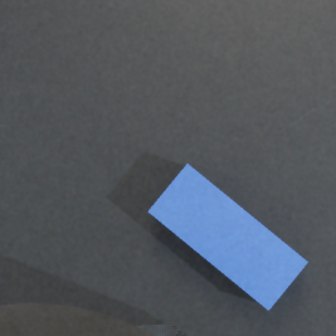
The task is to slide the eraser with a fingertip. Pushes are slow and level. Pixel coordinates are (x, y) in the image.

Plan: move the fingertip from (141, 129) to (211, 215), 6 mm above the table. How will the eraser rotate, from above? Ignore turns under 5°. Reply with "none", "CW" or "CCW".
none

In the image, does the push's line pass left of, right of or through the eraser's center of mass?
Through it

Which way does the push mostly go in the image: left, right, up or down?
down
